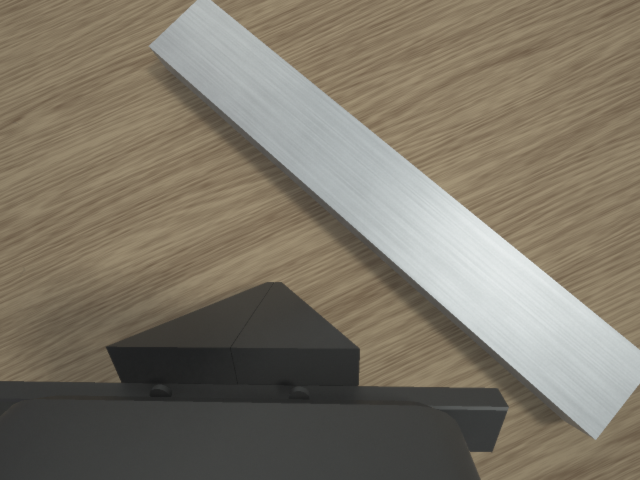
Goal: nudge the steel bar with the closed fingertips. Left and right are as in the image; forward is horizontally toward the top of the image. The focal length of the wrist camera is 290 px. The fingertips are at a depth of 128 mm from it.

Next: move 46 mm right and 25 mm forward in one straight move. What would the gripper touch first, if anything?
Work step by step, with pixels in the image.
Path of the gripper's tip: [275, 292] to [380, 236]
Height above the table: 10 mm to 10 mm
After 40 mm, a finger hits the steel bar at [366, 237].
Answer: The steel bar
